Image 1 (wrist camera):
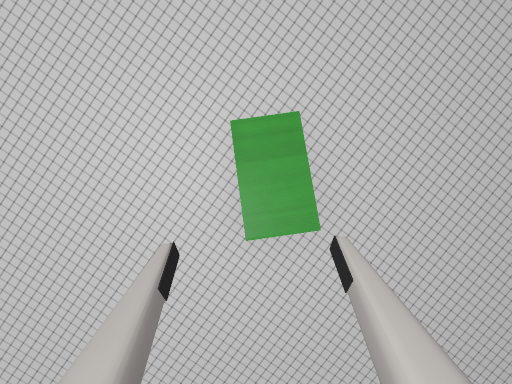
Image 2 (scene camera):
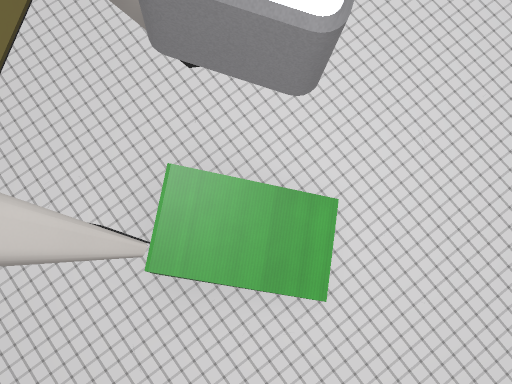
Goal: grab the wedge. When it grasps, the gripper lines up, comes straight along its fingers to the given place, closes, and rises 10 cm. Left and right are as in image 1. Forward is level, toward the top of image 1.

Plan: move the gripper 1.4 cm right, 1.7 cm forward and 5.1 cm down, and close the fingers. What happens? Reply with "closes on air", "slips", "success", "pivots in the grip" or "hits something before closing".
closes on air

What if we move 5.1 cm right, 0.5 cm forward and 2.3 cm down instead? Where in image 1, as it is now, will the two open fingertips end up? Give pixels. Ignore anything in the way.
[271, 227] and [397, 222]

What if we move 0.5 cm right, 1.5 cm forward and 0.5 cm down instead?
[189, 216] and [338, 211]

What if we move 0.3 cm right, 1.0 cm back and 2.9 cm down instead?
[198, 247] and [319, 242]

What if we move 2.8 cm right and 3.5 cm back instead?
[232, 312] and [381, 305]

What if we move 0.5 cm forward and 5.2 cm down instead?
[201, 217] and [306, 213]

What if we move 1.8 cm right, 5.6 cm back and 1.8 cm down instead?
[218, 326] and [346, 320]

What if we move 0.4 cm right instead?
[184, 248] and [338, 242]

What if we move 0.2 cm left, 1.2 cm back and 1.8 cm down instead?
[184, 257] and [316, 252]
